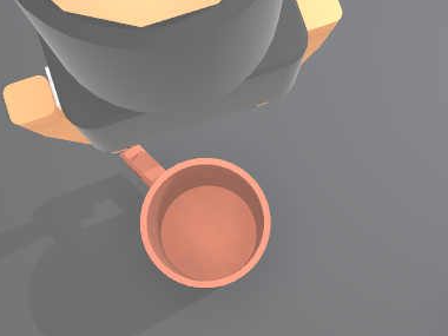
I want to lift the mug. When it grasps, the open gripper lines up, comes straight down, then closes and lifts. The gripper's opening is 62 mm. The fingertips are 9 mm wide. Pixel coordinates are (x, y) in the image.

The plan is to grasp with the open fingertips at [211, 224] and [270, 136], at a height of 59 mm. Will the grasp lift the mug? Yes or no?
Yes
